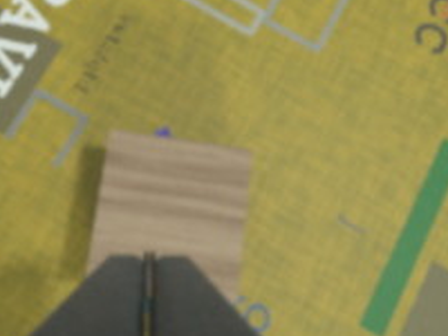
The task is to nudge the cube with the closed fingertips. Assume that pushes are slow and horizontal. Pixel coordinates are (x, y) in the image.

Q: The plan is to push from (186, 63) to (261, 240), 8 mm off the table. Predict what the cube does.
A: It slides, and turns clockwise by about 45° (seen from above).
